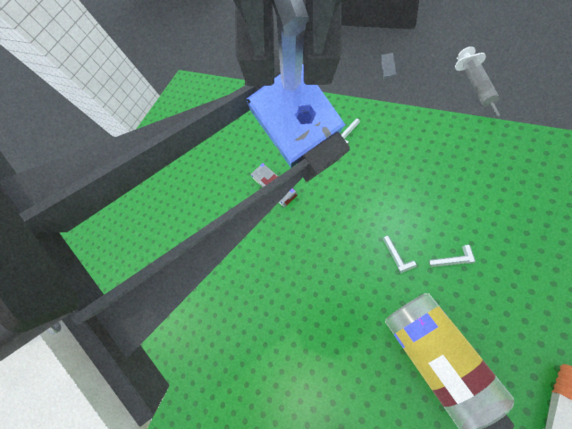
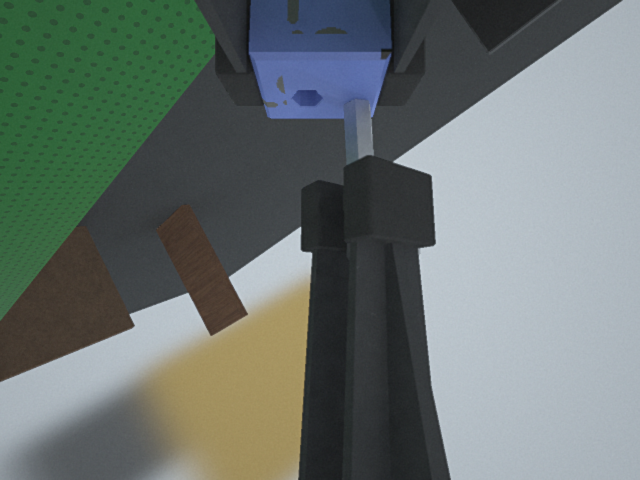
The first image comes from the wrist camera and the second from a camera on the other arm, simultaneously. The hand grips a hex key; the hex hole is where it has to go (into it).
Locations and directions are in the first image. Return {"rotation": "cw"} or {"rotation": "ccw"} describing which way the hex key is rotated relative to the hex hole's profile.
{"rotation": "cw"}

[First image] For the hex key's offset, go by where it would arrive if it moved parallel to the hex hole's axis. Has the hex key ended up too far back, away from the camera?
Yes

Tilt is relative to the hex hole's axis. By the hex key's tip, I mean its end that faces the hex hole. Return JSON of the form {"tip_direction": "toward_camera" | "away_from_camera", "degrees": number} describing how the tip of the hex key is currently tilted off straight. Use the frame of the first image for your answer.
{"tip_direction": "toward_camera", "degrees": 3}

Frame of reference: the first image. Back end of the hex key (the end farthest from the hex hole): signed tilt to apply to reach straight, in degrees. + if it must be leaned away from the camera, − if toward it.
-3°

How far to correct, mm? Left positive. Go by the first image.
-6.8 mm

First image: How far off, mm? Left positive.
6.8 mm
